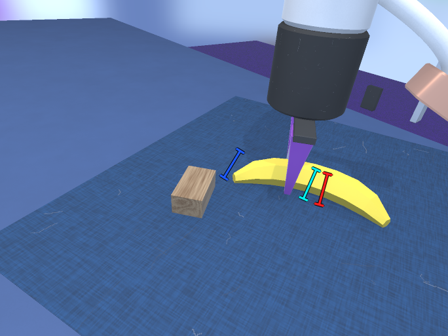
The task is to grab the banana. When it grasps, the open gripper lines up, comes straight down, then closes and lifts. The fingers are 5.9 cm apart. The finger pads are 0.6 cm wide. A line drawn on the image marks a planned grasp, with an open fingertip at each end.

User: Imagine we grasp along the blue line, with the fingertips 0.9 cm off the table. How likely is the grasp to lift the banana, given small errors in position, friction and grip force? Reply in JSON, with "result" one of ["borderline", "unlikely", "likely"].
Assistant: {"result": "unlikely"}
